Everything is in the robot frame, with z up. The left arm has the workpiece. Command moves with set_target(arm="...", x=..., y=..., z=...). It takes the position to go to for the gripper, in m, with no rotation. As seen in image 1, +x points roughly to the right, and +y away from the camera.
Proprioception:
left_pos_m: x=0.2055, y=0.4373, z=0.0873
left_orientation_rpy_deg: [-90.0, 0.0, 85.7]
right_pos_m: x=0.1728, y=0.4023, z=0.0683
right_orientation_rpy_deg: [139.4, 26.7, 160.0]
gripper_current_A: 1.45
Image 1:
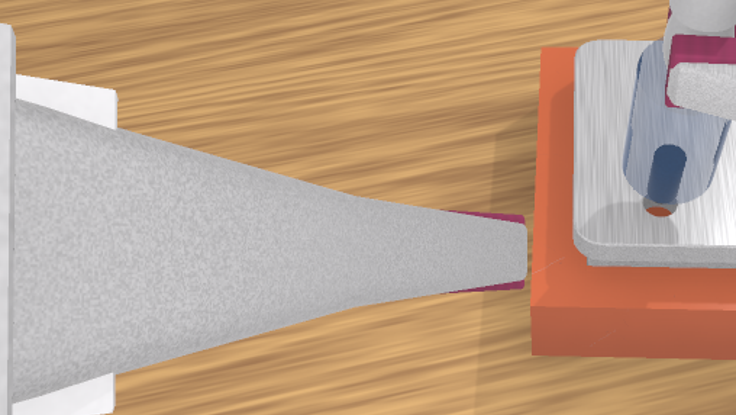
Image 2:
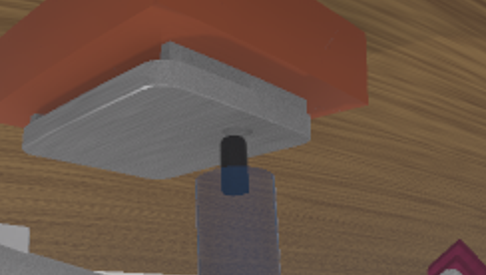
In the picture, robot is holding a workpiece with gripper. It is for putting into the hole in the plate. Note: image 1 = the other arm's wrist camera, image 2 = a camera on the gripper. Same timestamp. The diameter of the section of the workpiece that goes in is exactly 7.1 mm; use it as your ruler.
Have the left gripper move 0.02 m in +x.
set_target(arm="left", x=0.2255, y=0.4373, z=0.0873)
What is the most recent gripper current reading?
1.45 A
